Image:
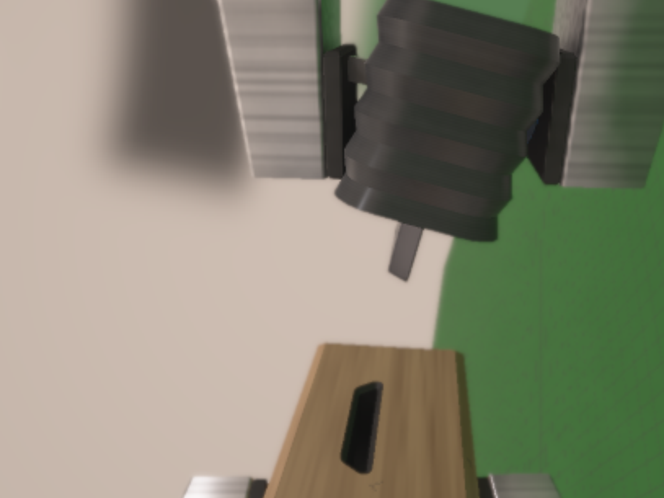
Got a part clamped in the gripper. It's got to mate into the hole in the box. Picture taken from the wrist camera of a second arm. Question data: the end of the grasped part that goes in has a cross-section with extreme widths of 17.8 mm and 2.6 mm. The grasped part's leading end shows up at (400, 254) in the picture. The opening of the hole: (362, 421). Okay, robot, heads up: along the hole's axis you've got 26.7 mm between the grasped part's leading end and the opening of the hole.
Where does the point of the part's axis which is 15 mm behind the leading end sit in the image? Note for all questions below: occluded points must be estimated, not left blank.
(432, 144)
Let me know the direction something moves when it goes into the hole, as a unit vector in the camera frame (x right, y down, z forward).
[0.00, 0.94, 0.34]
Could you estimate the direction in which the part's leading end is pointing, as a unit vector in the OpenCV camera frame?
[-0.25, 0.92, 0.31]
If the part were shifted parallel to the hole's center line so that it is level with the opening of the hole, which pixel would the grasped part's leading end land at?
(396, 420)
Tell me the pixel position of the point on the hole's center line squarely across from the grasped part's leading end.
(362, 255)
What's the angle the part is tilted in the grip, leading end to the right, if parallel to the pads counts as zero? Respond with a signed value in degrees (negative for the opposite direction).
-14
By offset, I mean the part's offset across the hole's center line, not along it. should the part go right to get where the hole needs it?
no
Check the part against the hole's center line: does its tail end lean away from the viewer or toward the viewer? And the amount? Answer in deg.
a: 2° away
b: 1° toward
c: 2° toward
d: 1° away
a
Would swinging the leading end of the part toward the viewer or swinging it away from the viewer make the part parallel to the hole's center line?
Away
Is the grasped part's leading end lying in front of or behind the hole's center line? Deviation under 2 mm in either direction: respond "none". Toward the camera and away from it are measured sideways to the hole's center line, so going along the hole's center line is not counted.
none
